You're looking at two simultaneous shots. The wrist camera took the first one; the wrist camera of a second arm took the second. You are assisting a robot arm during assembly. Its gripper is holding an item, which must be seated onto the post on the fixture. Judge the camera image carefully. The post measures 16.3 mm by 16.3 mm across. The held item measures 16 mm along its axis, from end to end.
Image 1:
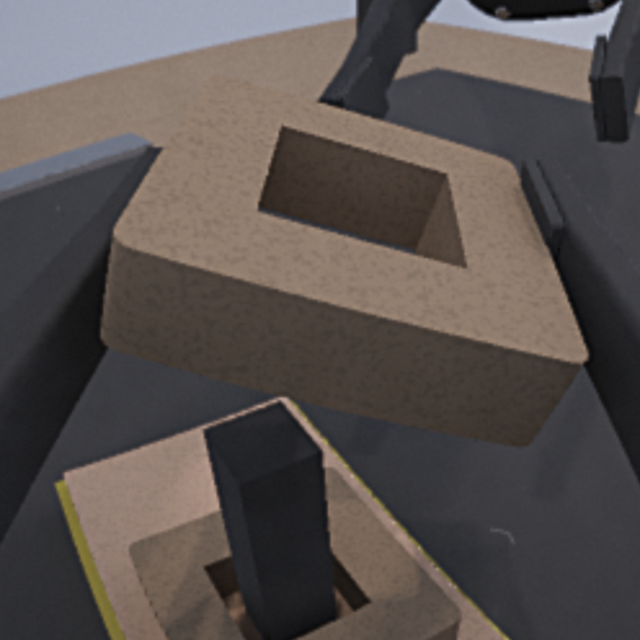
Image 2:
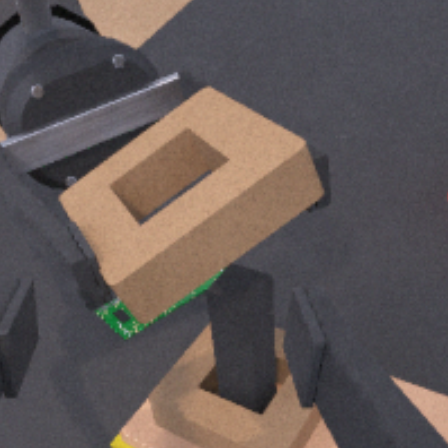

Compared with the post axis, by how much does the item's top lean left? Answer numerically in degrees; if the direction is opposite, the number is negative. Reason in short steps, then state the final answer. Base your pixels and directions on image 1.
Bottom at (334, 275)
10 mm back along its center line: (353, 221)
If it were straight, that would be at (331, 216)
The difference has a component of 21.3 px right
At about 6.82 px/mm, that's 21.3 / 6.82 = 3.1 mm
Its top leans asin(3.1 / 10) = 18° that way, so its bottom points left
So: -18
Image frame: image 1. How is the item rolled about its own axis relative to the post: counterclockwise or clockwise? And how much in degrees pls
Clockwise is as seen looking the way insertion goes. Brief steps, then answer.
Across its bottom, its midline runs from (154, 225) to (504, 319)
Matched to the post, that would run from (156, 291) to (468, 261)
So it's rolled about 32° clockwise
So: 32° clockwise
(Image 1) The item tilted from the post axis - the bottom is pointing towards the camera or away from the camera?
away
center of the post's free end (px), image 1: (261, 440)
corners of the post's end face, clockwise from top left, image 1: (202, 428), (281, 399), (323, 450), (238, 485)
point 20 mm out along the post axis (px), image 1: (248, 351)
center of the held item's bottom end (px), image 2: (190, 215)
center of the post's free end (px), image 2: (239, 282)
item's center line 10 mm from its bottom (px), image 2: (174, 189)
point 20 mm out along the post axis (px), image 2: (235, 233)
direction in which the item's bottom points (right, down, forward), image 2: [0.47, 0.60, 0.64]
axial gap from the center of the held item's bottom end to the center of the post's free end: 33.1 mm
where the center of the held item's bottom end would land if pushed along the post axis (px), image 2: (202, 301)
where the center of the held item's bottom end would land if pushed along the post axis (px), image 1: (342, 433)
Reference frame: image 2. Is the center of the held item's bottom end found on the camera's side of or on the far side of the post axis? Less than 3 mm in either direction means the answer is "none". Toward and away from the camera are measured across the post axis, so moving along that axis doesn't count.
camera's side
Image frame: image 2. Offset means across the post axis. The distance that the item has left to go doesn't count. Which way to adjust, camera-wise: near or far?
Far.
